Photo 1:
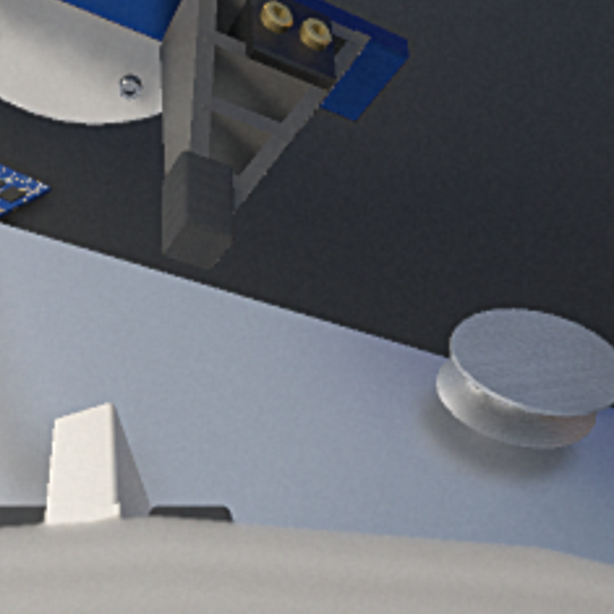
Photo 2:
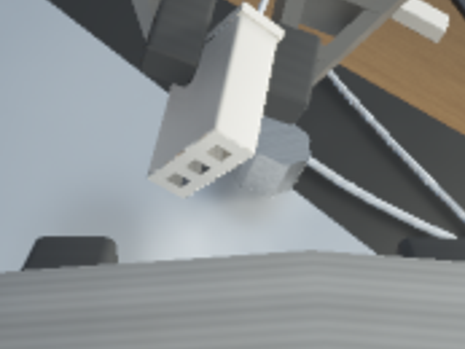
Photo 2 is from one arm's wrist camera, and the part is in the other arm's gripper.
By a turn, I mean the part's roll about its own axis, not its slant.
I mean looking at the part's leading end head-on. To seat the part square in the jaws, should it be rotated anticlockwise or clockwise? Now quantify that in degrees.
anticlockwise, 19°

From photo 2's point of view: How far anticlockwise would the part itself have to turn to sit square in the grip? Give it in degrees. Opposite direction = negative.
19
